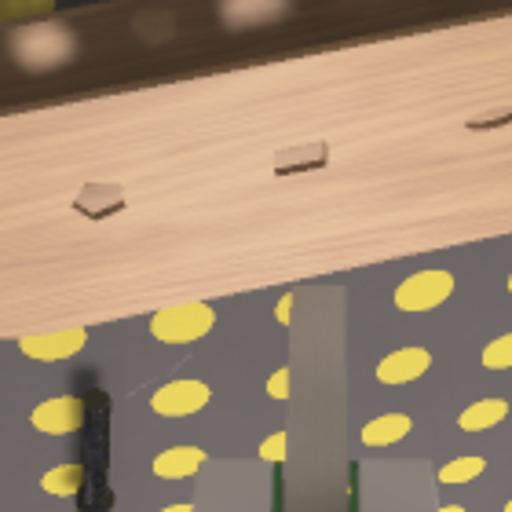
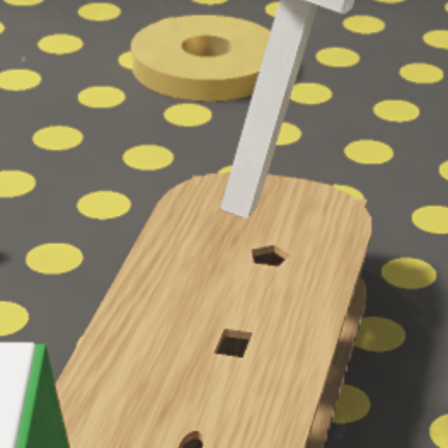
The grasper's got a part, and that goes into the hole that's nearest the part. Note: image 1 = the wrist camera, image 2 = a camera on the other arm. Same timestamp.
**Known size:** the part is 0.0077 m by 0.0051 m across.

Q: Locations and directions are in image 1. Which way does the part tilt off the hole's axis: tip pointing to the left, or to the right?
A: Right
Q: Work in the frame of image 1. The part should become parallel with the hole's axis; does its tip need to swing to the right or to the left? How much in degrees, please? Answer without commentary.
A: Left, 12°
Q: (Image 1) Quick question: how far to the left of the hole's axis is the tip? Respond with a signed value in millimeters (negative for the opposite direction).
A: 4
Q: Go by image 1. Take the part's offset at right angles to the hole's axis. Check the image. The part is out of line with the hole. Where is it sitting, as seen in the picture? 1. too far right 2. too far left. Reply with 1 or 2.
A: 2
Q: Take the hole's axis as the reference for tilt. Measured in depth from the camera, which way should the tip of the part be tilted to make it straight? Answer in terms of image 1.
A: Toward the camera
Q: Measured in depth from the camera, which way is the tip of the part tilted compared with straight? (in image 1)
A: Away from the camera
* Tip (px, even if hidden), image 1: (318, 296)
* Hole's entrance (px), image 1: (300, 158)
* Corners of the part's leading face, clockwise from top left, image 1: (293, 284), (342, 284), (341, 307), (294, 307)
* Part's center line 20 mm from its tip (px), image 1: (317, 393)
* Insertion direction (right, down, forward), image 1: [-0.26, -0.84, 0.47]
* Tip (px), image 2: (238, 210)
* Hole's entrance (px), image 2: (233, 343)
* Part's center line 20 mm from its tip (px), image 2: (269, 104)
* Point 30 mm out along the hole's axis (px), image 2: (234, 204)
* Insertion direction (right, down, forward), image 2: [-0.05, 0.78, 0.63]
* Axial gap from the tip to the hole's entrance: 26 mm
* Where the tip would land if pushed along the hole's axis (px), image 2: (237, 330)
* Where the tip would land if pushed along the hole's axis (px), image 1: (274, 165)
